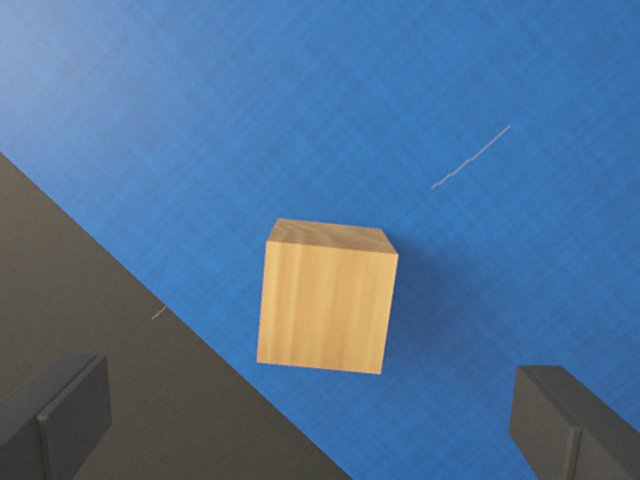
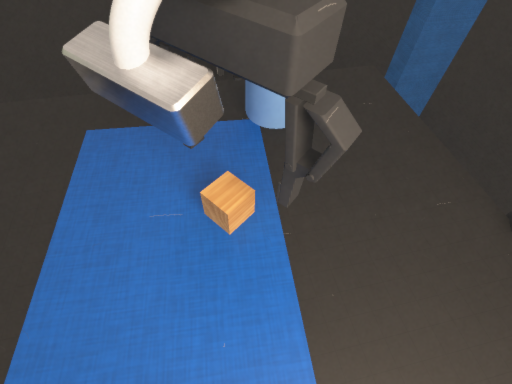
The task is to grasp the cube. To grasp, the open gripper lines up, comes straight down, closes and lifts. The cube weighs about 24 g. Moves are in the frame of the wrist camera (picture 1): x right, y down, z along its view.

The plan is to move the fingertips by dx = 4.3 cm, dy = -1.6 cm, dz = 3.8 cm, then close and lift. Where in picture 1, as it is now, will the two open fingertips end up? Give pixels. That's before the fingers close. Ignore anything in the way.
[312, 296] and [602, 303]

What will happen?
A finger hits the cube on the way in.

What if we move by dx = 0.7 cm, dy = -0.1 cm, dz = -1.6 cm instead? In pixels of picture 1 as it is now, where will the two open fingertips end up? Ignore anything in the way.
[108, 413] and [584, 424]

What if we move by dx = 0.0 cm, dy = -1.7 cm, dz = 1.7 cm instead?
[140, 300] and [484, 309]
